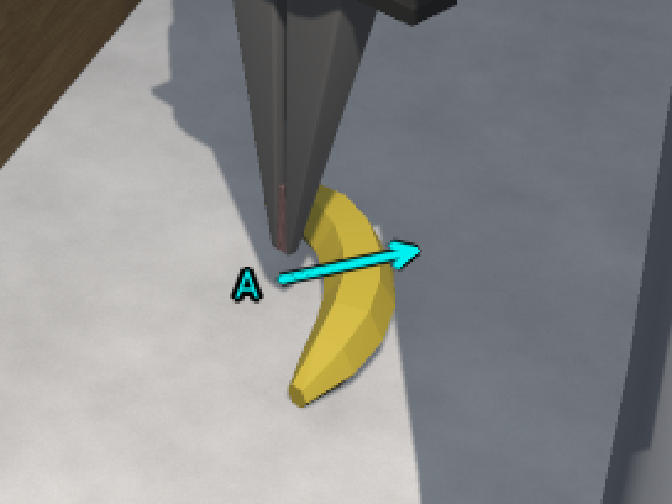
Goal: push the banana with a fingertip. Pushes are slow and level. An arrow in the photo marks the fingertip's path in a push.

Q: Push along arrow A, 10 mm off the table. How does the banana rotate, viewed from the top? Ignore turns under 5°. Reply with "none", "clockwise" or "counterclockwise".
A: clockwise
